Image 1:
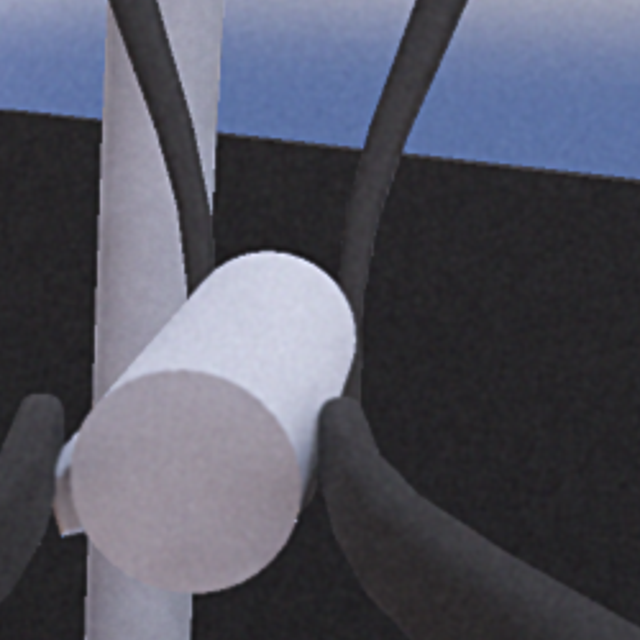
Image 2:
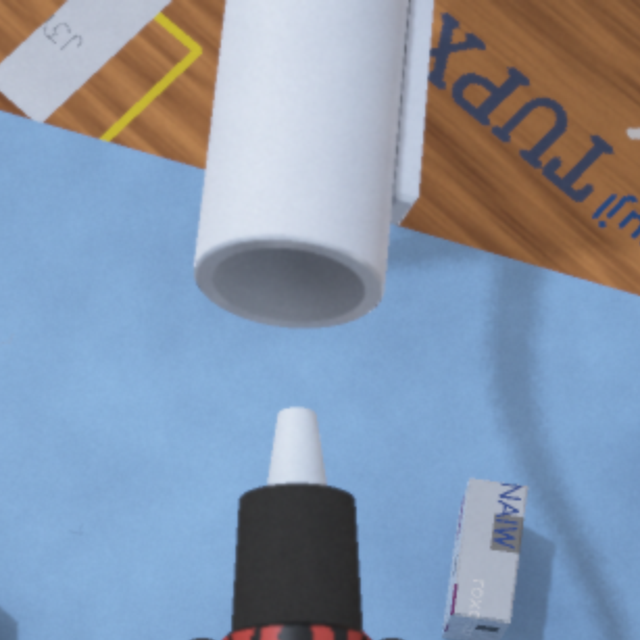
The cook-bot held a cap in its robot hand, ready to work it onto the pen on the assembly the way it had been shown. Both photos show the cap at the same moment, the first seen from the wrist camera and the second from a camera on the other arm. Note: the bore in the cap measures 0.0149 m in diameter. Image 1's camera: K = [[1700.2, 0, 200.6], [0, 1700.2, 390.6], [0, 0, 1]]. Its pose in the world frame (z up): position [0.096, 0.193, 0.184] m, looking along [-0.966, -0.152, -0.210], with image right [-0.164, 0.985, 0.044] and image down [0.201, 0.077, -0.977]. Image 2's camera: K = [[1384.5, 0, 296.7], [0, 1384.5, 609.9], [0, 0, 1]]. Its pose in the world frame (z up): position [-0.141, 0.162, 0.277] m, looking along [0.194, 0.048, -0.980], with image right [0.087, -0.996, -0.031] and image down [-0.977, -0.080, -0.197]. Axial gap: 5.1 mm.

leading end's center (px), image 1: (269, 336)
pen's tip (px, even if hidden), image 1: (260, 501)
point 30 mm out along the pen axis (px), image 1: (247, 595)
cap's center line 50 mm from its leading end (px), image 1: (189, 473)
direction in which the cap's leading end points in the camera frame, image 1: [0.17, -0.25, 0.95]
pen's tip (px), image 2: (297, 414)
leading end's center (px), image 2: (288, 286)
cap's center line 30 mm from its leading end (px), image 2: (315, 20)
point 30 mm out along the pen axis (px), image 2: (297, 170)
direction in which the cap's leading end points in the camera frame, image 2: [-0.09, 0.97, -0.25]
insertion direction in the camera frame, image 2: [0.00, 0.97, -0.23]
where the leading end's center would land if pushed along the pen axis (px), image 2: (288, 335)
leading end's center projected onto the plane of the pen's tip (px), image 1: (271, 326)
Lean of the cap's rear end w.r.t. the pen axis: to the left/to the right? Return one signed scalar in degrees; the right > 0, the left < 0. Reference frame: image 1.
-5.1
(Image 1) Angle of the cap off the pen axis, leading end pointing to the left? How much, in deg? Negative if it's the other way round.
-5.1
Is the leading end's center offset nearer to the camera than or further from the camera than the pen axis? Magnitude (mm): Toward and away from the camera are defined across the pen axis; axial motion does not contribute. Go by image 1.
nearer, 20.3 mm
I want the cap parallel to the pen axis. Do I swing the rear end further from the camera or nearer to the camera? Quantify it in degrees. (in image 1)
nearer, 1.4 degrees
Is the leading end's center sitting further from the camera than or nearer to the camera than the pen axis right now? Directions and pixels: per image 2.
nearer
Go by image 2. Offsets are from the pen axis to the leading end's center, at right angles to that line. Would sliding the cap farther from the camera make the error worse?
No
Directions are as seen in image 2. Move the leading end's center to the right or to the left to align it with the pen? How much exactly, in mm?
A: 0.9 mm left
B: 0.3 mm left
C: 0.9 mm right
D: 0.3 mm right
C
